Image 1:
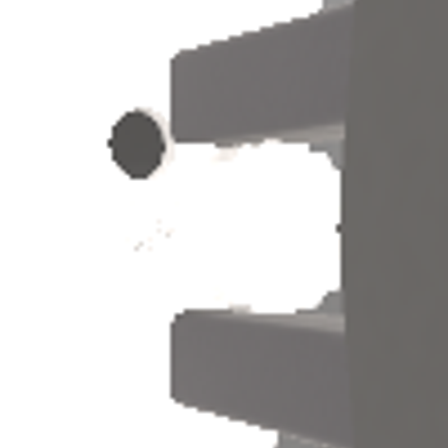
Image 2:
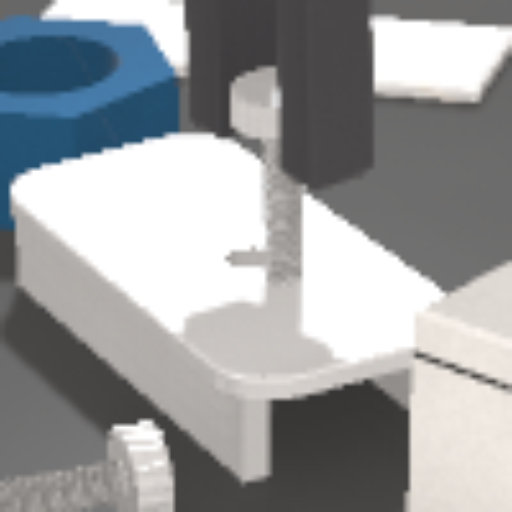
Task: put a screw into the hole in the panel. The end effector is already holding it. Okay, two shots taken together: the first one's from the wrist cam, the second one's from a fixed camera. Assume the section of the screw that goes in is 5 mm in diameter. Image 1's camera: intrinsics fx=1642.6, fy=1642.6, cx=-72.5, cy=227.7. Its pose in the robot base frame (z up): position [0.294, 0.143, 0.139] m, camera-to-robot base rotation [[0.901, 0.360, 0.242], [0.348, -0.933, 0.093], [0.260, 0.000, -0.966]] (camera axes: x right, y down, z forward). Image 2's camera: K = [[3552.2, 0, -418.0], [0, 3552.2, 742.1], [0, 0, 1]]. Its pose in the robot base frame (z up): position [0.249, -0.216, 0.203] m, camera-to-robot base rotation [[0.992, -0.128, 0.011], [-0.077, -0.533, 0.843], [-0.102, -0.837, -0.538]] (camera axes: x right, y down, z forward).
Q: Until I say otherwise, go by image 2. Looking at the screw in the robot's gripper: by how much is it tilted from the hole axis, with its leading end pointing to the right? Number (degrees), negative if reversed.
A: 0
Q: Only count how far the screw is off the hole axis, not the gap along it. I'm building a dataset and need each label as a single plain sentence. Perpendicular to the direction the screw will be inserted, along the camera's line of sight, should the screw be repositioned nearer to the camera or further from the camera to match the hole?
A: It should be repositioned further from the camera.
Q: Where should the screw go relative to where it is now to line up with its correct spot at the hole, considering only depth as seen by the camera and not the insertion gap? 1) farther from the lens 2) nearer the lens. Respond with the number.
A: 1
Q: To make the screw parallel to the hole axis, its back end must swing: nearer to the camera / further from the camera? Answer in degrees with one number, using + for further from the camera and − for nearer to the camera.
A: +1
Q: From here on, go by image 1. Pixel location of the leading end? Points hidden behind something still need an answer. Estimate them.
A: [145, 223]
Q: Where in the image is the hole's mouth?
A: [143, 144]
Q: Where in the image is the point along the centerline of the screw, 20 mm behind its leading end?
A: [252, 226]
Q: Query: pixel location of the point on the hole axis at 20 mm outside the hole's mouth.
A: [253, 130]
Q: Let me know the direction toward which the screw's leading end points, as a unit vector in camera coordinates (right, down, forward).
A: [-0.24, -0.02, 0.97]
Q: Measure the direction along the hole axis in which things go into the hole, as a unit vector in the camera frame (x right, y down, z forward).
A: [-0.26, 0.00, 0.97]
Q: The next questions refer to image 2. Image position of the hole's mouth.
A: [251, 257]
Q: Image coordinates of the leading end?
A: [283, 274]
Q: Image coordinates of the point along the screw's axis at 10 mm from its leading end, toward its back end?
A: [283, 198]
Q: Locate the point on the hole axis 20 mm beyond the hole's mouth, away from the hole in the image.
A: [251, 102]
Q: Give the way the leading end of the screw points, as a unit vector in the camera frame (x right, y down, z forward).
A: [0.11, 0.82, 0.56]
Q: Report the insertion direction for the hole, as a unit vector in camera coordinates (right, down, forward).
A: [0.10, 0.84, 0.54]
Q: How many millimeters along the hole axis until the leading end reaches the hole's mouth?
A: 0.2 mm
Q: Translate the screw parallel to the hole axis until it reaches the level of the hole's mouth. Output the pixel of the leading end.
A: [283, 276]
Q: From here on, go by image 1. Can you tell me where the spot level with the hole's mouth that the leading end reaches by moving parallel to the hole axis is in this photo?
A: [144, 223]
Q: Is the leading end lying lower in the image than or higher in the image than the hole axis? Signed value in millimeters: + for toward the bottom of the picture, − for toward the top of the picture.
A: +6.4
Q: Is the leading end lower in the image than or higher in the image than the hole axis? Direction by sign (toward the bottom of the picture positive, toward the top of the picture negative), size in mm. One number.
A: +6.4
